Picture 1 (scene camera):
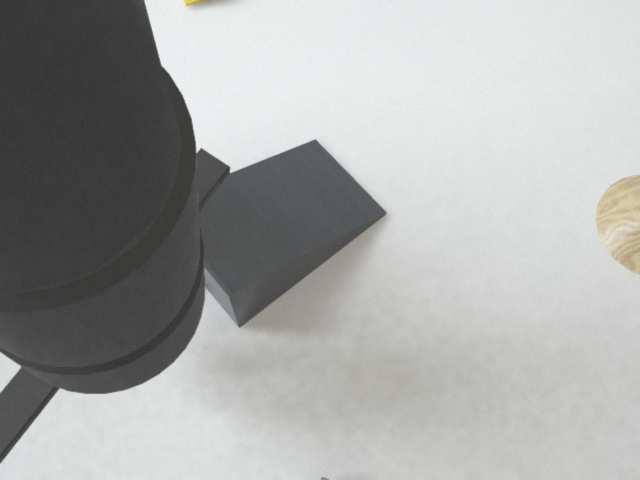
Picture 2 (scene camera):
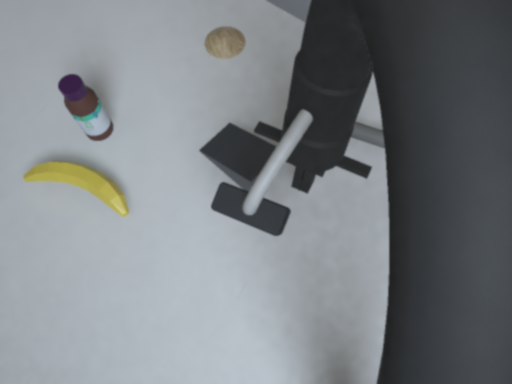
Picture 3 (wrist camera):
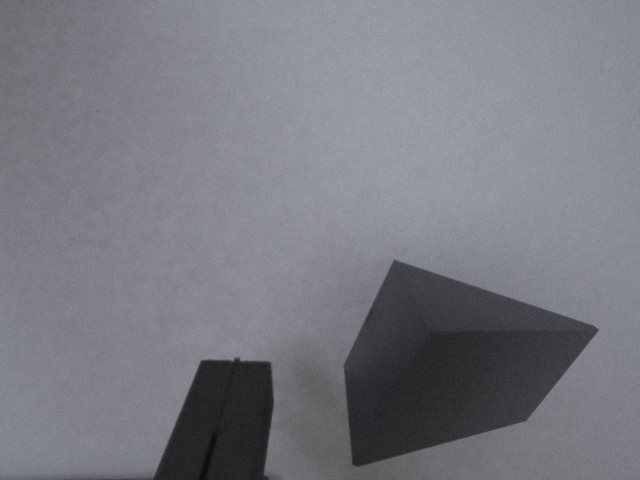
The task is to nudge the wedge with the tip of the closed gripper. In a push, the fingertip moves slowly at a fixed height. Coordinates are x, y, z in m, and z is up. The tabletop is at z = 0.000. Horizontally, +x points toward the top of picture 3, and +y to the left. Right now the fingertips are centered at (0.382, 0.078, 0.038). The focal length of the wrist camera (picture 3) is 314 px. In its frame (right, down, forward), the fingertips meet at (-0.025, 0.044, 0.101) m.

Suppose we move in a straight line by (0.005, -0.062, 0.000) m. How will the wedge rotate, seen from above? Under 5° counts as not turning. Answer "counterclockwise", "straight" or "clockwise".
clockwise

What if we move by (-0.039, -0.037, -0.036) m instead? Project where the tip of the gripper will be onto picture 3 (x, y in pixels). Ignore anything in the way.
(344, 385)

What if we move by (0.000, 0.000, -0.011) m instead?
(247, 355)

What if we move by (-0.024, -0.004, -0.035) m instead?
(272, 360)

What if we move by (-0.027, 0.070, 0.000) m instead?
(50, 438)

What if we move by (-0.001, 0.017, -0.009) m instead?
(198, 361)

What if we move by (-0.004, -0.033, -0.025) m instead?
(338, 339)

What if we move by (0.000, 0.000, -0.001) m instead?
(241, 376)
